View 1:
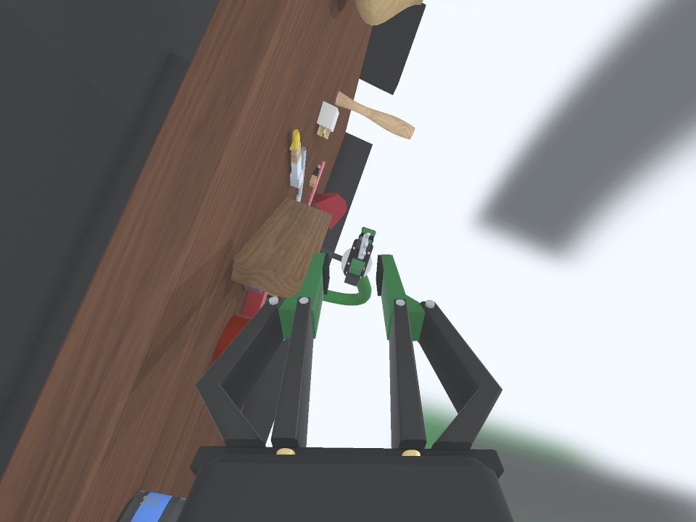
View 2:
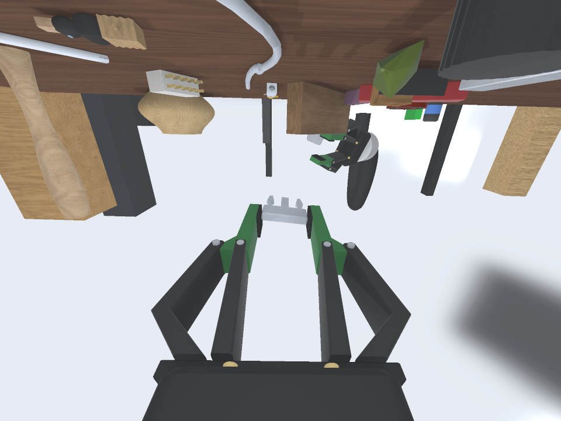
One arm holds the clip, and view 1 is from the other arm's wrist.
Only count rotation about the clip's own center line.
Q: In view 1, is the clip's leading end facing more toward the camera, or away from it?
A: toward
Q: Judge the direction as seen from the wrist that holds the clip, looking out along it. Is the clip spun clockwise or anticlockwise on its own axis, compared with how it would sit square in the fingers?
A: clockwise
